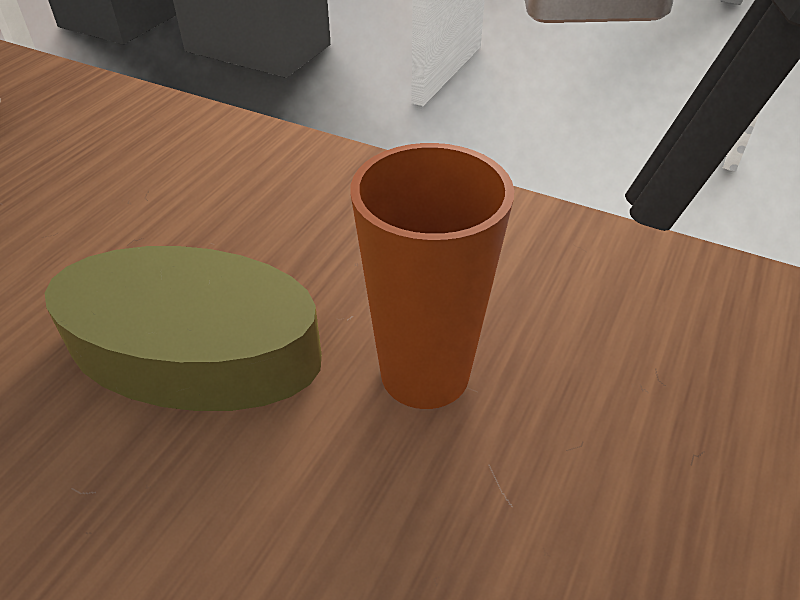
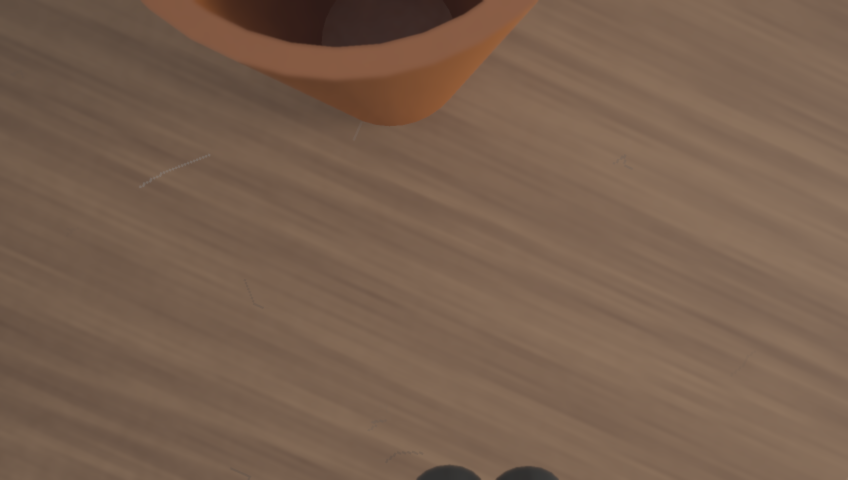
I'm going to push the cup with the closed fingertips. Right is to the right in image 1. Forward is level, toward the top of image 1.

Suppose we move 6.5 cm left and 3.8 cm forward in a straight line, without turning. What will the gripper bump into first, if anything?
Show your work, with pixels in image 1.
Path of the gripper's tip: [646, 211] to [485, 162]
Height above the table: 9.1 cm to 9.1 cm
Nothing is in the way.
Answer: Nothing
